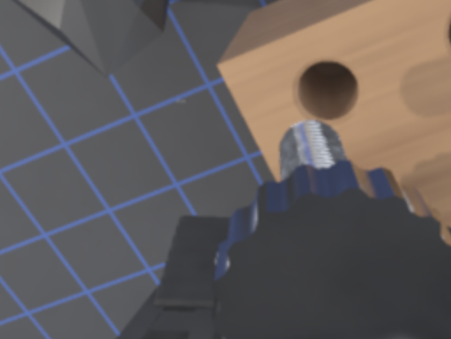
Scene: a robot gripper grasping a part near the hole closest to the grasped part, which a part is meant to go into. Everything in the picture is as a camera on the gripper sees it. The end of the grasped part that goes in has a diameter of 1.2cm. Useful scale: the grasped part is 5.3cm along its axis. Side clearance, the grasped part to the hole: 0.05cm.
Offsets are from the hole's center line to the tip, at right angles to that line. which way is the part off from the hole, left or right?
left
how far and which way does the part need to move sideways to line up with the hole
1.9 mm right
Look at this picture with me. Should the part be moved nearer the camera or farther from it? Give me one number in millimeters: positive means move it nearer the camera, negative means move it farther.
+4.5 mm
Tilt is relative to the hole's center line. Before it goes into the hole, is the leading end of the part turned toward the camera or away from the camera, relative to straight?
away
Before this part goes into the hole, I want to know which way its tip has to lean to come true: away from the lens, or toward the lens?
Toward the lens
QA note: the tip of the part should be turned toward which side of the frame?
Right
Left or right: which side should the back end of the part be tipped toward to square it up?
Left
